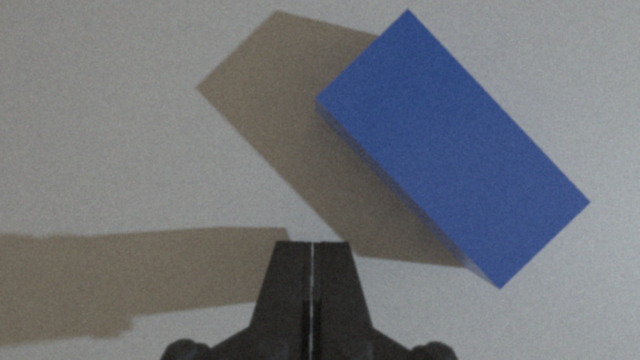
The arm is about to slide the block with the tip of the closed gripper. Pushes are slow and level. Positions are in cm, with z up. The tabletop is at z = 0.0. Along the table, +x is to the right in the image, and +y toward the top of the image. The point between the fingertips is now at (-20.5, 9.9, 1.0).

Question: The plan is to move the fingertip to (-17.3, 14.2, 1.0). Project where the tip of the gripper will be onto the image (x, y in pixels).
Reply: (420, 130)

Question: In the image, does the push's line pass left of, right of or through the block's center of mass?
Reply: Left of it

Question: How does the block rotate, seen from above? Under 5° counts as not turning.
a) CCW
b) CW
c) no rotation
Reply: b

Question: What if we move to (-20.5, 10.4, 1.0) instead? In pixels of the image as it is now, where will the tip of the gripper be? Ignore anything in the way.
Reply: (311, 258)
